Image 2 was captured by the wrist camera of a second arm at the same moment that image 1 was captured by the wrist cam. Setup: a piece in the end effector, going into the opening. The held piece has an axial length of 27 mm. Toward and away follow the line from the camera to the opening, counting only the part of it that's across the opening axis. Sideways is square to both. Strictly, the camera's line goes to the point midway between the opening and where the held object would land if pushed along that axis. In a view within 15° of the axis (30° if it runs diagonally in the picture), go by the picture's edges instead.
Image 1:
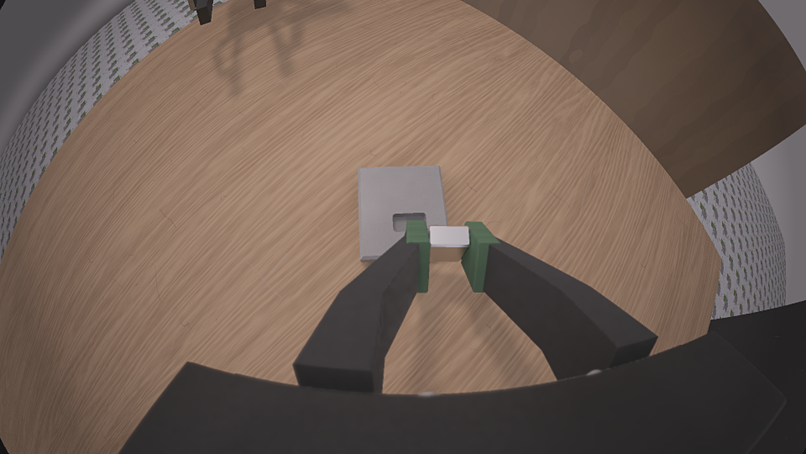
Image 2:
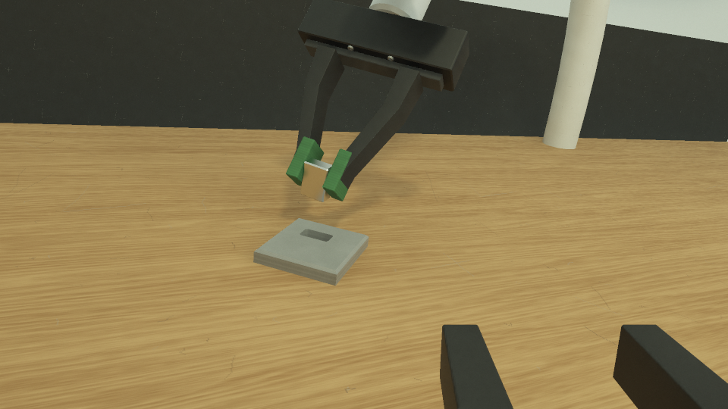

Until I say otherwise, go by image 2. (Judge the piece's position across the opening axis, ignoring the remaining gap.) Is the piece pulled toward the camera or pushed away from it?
pushed
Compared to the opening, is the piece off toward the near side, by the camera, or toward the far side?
Toward the far side, 28 mm.
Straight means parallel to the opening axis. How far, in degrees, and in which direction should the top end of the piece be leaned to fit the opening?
2° to the left
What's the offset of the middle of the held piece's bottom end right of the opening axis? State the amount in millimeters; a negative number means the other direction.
-4
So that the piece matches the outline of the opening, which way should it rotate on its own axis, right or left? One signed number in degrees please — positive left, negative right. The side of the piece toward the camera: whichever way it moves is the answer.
-6
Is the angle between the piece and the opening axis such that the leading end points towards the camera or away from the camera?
away
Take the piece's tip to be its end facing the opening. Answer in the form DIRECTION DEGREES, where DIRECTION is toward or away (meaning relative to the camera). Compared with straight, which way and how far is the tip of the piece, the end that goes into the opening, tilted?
away 7
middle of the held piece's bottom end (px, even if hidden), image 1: [442, 252]
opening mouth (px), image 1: [409, 222]
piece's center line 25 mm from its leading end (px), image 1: [448, 237]
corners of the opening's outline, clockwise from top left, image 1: [392, 213], [425, 212], [427, 230], [393, 232]
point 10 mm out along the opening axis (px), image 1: [411, 216]
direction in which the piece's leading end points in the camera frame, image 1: [-0.01, 0.39, 0.92]
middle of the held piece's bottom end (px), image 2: [315, 196]
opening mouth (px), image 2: [316, 235]
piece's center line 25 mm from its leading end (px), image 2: [319, 166]
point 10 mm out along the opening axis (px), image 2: [317, 222]
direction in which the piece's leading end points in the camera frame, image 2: [-0.16, 0.87, 0.46]
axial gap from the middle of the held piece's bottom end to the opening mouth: 19 mm
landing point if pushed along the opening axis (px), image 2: [313, 219]
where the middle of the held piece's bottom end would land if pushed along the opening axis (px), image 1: [435, 259]
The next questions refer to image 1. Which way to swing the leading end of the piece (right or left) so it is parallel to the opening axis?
left
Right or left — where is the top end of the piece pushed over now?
It is pushed over to the left.
